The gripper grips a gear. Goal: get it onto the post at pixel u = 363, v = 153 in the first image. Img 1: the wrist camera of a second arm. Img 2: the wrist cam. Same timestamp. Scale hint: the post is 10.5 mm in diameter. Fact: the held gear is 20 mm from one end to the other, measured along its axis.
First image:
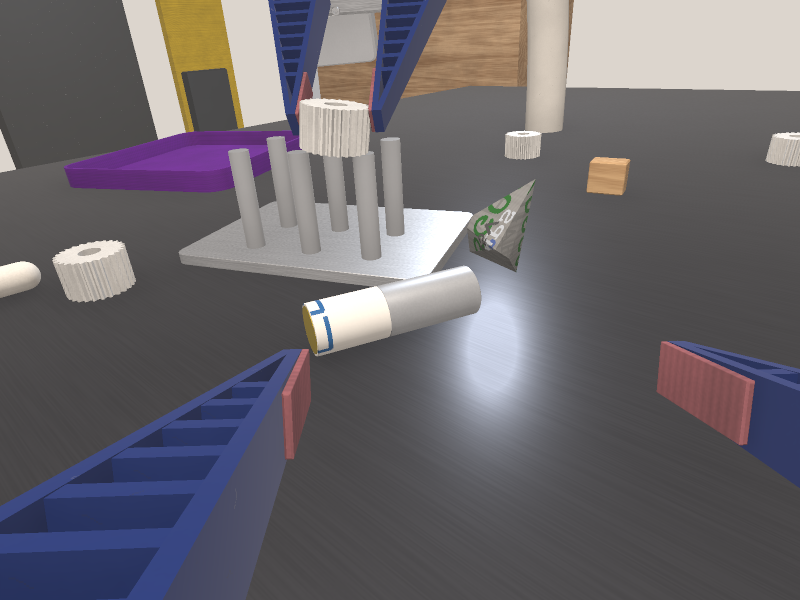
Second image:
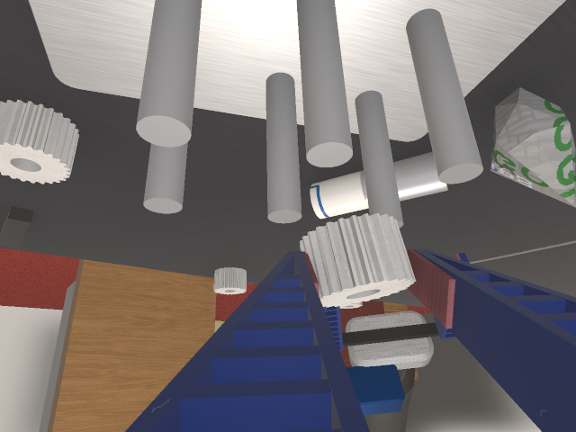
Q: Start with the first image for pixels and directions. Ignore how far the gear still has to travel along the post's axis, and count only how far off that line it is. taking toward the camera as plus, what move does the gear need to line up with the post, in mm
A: +2.3 mm
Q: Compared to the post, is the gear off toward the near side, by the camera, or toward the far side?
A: Toward the far side, 2.3 mm.
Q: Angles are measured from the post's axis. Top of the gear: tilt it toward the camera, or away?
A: Away
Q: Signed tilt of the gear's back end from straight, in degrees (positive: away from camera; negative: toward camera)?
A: -2°
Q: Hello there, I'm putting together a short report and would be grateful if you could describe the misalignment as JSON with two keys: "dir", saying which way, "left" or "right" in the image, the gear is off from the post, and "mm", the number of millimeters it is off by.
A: {"dir": "left", "mm": 13.4}
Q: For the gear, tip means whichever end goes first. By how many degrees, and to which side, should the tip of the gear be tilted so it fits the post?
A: 8° to the right
